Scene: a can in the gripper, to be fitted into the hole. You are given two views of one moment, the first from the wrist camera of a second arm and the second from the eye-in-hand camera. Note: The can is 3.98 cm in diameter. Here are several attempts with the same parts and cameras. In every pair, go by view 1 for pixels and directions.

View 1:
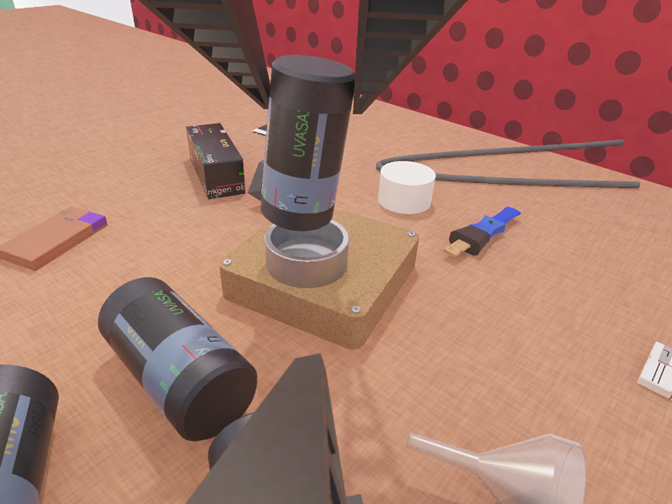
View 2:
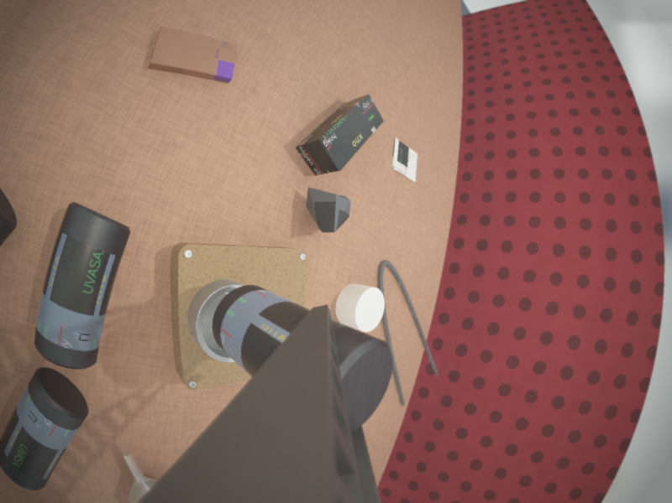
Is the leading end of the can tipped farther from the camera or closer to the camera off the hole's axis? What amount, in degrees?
1° closer
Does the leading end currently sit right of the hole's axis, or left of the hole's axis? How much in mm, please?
6 mm left
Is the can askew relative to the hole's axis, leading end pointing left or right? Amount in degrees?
7° left
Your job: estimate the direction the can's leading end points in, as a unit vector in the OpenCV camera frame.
[-0.15, 0.83, 0.54]
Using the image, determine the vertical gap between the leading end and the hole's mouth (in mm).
13

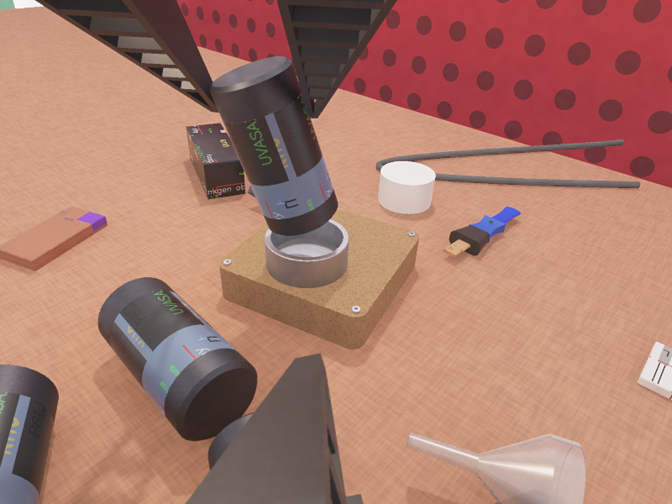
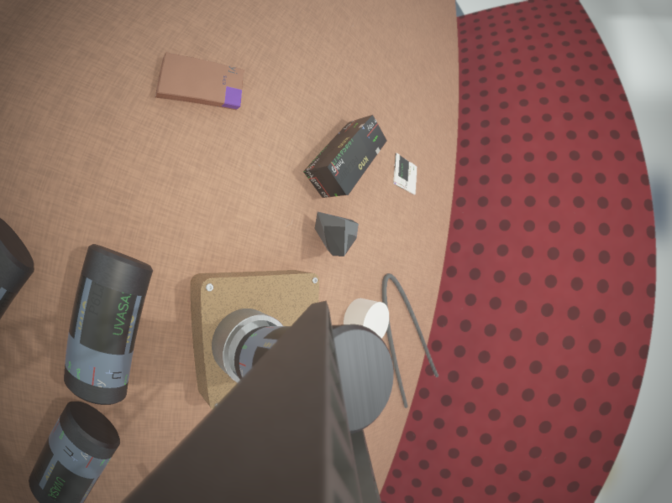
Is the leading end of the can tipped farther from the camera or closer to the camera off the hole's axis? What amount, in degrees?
1° closer
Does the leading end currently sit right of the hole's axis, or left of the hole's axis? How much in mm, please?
2 mm left
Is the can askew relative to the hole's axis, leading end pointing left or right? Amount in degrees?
18° right
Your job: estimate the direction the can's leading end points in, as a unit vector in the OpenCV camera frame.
[0.28, 0.79, 0.54]
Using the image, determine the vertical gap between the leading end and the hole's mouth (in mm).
14

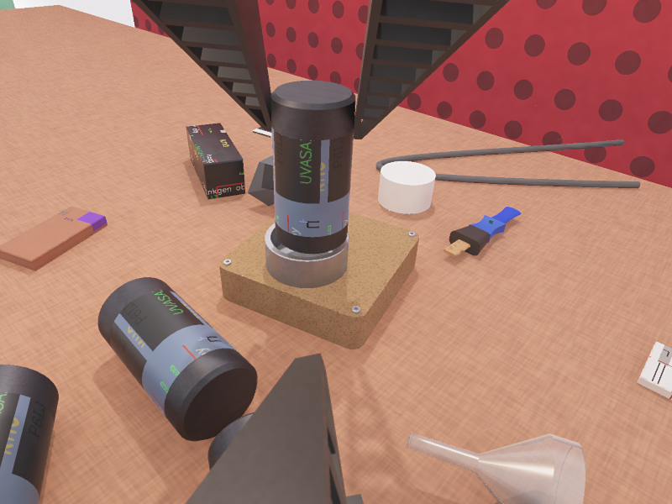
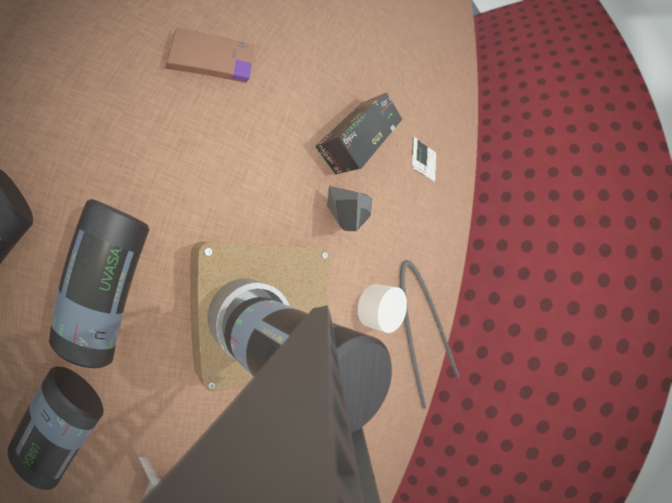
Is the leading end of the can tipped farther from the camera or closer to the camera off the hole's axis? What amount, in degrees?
0°
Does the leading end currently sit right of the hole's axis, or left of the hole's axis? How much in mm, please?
3 mm right
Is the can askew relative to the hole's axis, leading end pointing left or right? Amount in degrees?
0°
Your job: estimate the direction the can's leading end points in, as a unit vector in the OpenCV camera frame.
[-0.03, 0.82, 0.57]
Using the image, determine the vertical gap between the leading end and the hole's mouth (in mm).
2

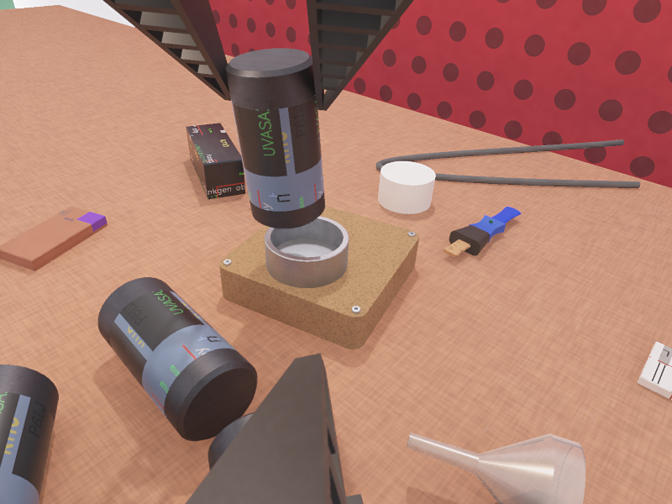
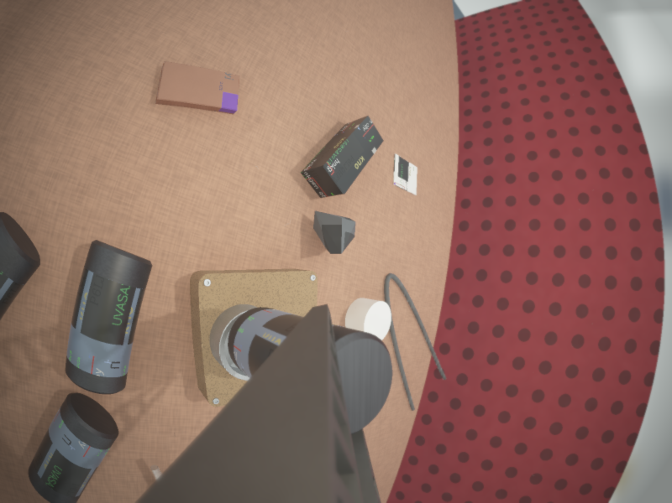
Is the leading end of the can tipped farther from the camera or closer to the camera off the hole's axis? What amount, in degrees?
2° farther
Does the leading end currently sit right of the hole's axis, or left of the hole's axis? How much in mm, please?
10 mm left
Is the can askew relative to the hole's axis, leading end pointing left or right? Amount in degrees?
5° right
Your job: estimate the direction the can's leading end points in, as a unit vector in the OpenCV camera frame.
[0.06, 0.80, 0.59]
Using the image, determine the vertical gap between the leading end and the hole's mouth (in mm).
16

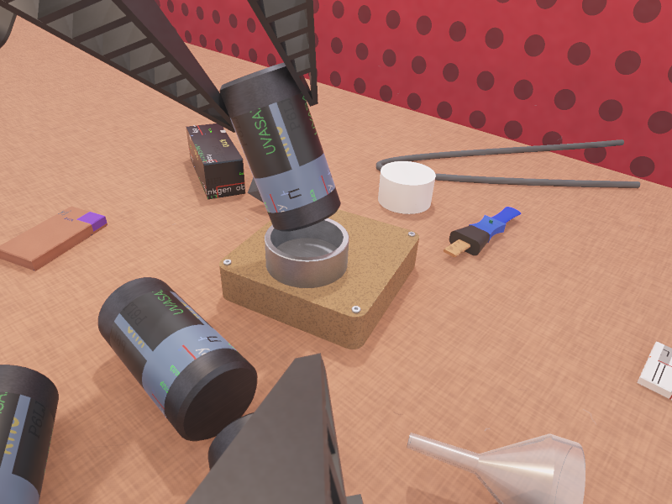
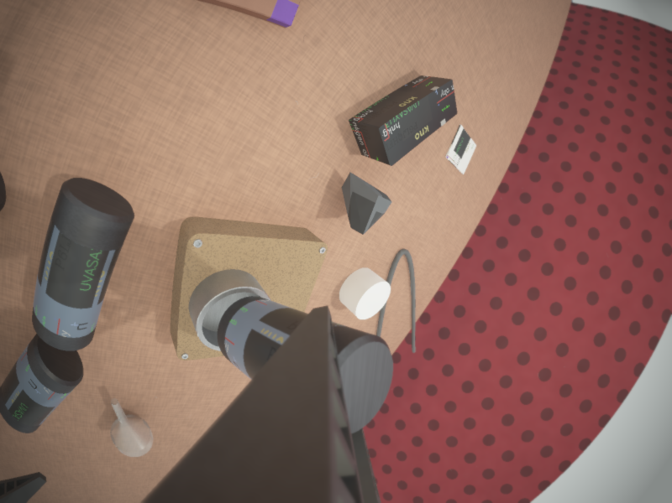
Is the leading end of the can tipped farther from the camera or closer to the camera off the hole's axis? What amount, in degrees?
15° closer
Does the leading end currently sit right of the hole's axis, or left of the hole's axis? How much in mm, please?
1 mm right
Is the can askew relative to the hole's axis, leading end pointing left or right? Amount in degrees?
20° right
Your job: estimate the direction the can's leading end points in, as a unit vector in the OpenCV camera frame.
[0.32, 0.89, 0.33]
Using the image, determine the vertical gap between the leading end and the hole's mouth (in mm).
10

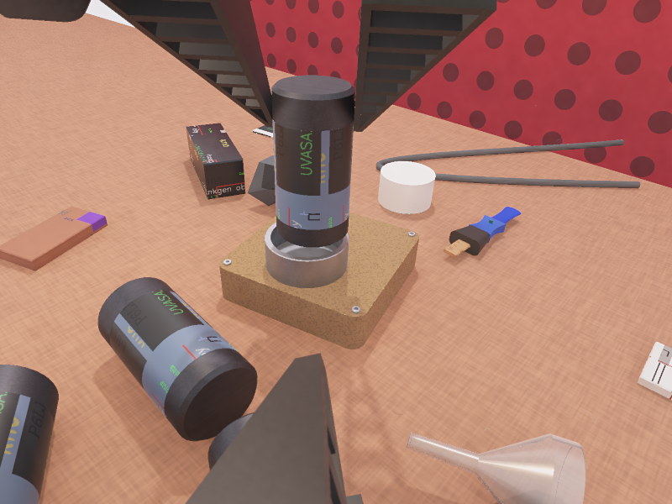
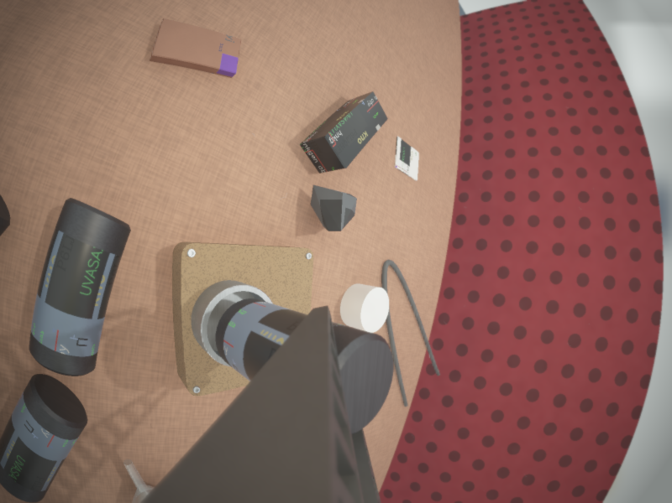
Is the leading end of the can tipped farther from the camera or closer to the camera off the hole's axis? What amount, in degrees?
2° closer
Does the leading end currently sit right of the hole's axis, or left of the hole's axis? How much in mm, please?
3 mm right
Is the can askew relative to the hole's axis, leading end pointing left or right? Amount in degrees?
0°
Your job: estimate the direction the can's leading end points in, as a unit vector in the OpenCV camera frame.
[-0.03, 0.84, 0.54]
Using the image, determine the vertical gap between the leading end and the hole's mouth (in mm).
4
